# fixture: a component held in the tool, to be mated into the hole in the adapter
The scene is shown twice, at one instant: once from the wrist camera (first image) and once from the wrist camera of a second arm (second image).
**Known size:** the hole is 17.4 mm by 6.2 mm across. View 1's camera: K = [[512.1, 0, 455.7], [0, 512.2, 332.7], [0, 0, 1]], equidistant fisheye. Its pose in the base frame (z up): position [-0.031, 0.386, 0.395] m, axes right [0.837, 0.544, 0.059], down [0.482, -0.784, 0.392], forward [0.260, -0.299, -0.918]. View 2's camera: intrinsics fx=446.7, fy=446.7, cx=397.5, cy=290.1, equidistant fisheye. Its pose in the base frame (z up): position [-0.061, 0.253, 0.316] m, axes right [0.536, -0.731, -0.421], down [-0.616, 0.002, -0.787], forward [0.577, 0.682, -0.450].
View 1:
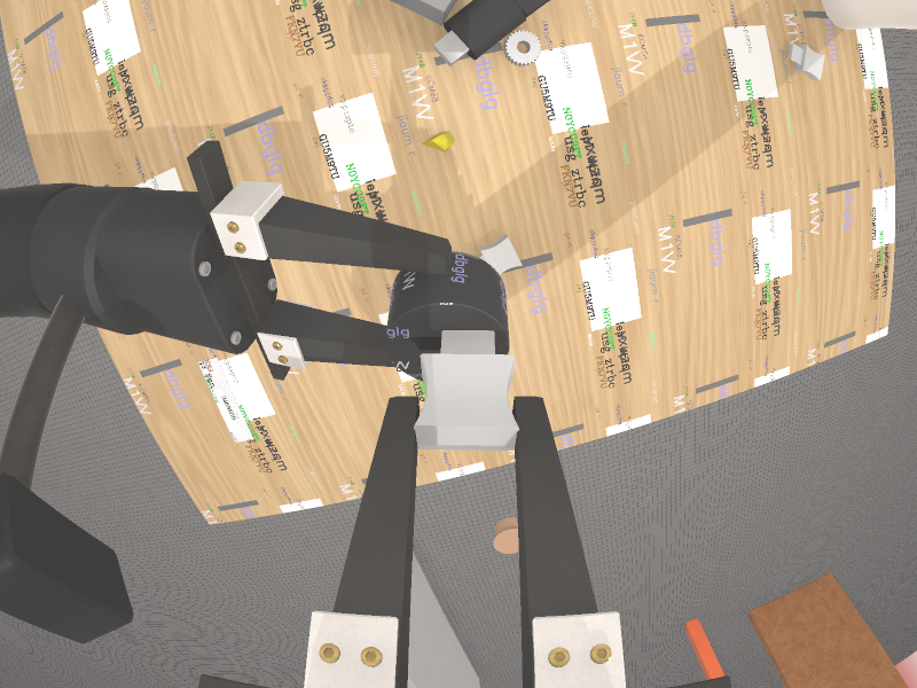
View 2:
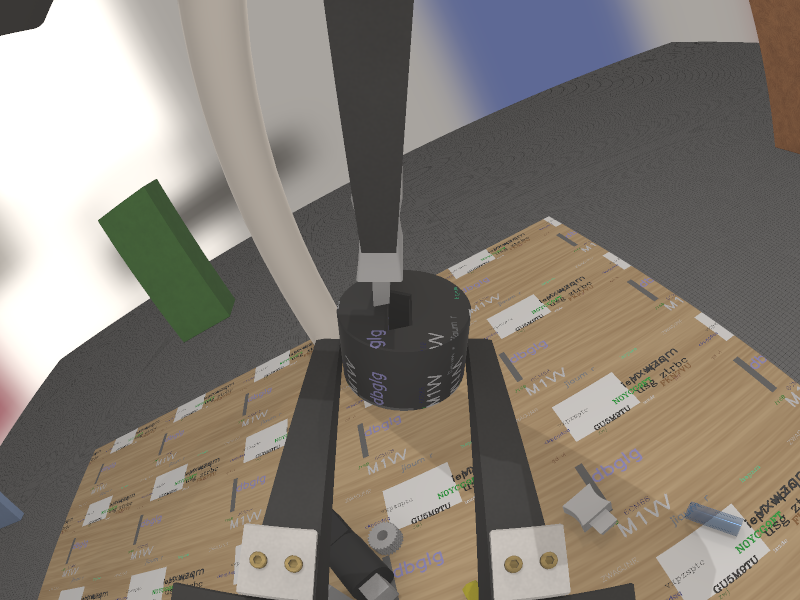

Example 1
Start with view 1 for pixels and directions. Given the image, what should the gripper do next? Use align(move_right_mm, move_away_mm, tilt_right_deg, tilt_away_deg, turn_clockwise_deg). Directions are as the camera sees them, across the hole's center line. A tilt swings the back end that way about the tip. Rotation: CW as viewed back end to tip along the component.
align(-7.8, 4.9, 1, 0, 0)
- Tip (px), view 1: (468, 335)
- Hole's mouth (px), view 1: (441, 345)
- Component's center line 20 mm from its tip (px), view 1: (467, 392)
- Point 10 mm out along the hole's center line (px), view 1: (440, 371)
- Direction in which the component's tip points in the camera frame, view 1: [0.03, -0.74, 0.67]
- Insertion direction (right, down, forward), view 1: [0.01, -0.74, 0.67]
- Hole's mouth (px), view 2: (398, 308)
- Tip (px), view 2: (382, 291)
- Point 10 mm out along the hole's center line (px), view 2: (398, 278)
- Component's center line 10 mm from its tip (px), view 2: (381, 261)
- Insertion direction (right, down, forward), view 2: [0.01, 0.82, 0.57]
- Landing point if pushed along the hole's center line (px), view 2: (382, 292)
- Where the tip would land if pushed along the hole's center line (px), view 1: (468, 334)
